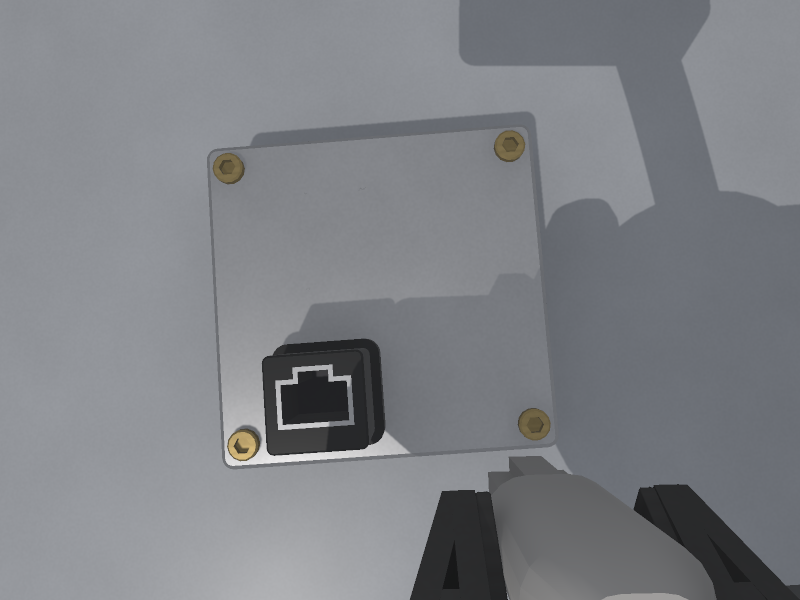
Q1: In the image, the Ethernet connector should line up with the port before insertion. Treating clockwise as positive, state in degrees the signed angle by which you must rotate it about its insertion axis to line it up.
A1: -2°
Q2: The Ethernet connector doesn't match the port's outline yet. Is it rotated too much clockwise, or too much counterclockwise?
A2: It's rotated too much clockwise.
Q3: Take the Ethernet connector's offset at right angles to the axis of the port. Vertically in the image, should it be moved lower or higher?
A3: Higher
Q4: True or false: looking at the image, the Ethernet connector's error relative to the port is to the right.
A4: True
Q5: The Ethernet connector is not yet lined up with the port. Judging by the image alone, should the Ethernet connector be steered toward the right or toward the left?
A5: Toward the left
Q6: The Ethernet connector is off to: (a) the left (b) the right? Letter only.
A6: b
